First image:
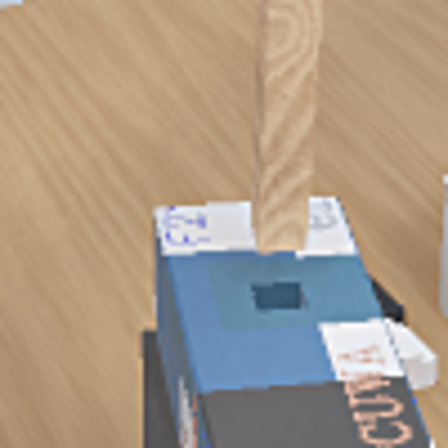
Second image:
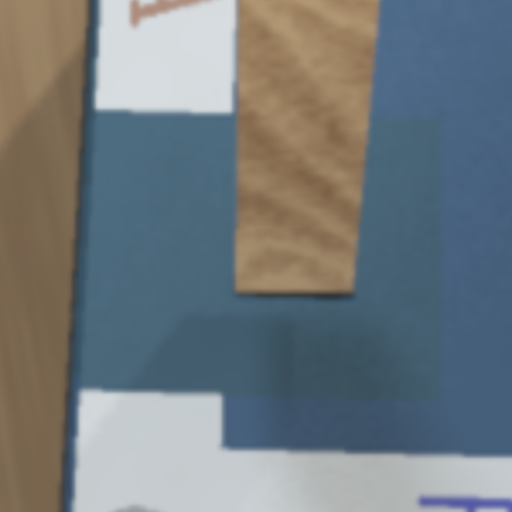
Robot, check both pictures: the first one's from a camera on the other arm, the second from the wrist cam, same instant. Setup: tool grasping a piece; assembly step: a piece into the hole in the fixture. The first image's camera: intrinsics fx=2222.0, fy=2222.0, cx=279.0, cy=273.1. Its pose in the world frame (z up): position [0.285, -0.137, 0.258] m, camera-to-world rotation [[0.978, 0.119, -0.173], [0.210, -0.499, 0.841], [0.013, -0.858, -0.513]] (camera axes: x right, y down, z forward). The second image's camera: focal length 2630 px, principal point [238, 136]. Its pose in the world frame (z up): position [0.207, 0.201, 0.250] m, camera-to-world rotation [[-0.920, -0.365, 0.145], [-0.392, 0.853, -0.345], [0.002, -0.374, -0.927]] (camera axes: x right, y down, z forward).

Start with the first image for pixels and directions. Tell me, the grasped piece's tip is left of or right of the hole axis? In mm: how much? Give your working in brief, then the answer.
Tip at [278, 238], hole at [279, 295]
Gap along the axis ≈ 8.2 mm
Pushed straight in, it lands at [277, 284]
Its miss has a component of 1.7 px left
Scale that way ≈ 6.58 px/mm
Offset = 1.7 / 6.58 = 0.3 mm
So: 0.3 mm left
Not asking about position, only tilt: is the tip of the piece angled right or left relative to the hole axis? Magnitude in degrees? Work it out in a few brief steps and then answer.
Tip at [278, 238]
30 mm back along its center line: [286, 71]
If it were straight, that would be at [281, 57]
The difference has a component of 5.4 px right
At about 7.0 px/mm, that's 5.4 / 7.0 = 0.8 mm
Its back end leans asin(0.8 / 30) = 2° that way, so its tip points left
So: 2 deg left
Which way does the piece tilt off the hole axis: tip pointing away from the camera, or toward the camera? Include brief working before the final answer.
If it were straight, the piece would be seen about 60° from end-on
It's seen about 52° from end-on
Its back end leans 60 - 52 = 8° toward the camera, so its tip points away from the camera
So: Away
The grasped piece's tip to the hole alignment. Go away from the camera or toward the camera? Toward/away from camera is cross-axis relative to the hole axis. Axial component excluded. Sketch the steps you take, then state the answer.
The first image: tip at [278, 238], hole at [279, 295]
The second image: tip at [294, 243], hole at [296, 241]
Let g be the gap along the axis, d the offset away from the first image's camera, and s the offset to the right in the first image
s ≈ -0.3 mm
In the first image it looks 8.6 mm out along the axis: 0.85 g + 0.52 d = 8.6
In the second image it looks -0.1 mm out along the axis: 0.34 g - 0.93 d + 0.12 s = -0.1
Solving: g = 8.2 mm, d = 3.1 mm
So: Toward
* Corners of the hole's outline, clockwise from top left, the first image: [250, 283], [300, 280], [308, 306], [257, 310]
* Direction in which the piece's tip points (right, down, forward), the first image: [-0.04, 0.78, 0.63]
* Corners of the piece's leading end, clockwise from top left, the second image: [243, 198], [344, 199], [345, 289], [242, 288]
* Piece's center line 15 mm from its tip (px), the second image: [299, 125]
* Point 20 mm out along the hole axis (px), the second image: [303, 130]
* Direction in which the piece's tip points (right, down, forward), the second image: [0.00, 0.50, 0.87]
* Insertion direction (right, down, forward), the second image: [0.00, 0.37, 0.93]
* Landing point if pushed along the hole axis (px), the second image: [291, 284]
